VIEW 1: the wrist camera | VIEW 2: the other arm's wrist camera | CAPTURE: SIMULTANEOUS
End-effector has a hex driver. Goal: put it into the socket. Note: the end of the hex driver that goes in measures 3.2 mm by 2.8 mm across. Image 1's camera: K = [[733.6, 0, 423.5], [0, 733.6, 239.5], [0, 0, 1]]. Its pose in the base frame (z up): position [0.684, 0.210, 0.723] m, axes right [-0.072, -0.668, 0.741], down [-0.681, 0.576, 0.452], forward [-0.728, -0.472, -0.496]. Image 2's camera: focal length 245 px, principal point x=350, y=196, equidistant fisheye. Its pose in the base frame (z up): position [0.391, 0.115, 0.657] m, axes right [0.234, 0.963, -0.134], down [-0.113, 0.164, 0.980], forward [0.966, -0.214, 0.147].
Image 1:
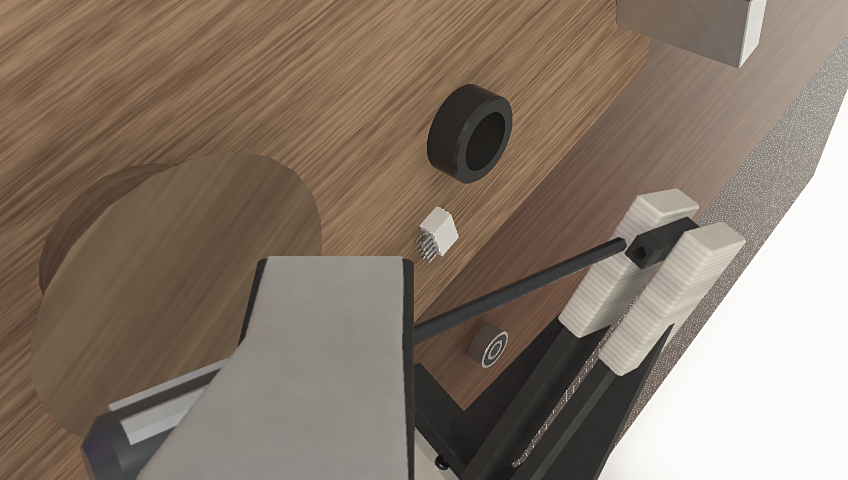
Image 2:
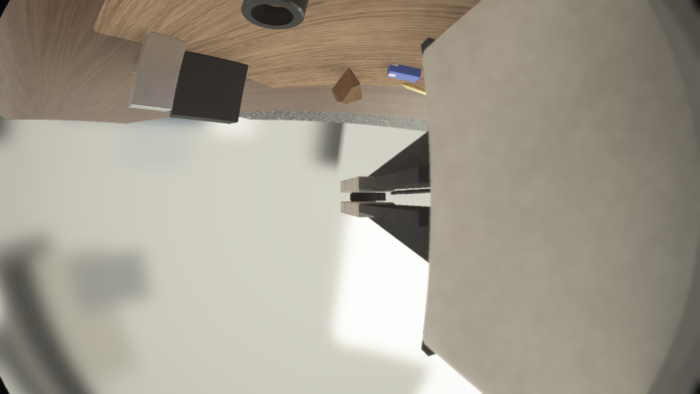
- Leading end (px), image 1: x=621, y=243
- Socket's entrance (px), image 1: x=639, y=252
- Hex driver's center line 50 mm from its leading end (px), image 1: x=444, y=321
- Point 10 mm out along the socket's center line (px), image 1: x=614, y=262
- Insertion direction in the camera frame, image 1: [0.72, -0.20, 0.66]
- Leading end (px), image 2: x=390, y=193
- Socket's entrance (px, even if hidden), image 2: x=384, y=196
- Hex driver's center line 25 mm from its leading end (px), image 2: x=424, y=191
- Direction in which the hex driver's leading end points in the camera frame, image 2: [-1.00, 0.06, -0.02]
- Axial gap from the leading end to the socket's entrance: 5.2 mm
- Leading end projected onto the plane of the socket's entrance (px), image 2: x=383, y=193
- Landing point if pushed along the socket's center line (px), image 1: x=634, y=238

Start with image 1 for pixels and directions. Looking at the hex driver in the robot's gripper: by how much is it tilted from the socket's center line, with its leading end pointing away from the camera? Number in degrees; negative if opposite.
-9

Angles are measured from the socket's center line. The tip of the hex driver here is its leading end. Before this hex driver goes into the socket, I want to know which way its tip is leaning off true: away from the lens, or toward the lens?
Toward the lens

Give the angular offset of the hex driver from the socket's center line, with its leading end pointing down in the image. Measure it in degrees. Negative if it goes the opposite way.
-2

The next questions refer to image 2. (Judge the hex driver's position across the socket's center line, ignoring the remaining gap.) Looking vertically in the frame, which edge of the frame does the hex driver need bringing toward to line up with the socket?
The bottom edge
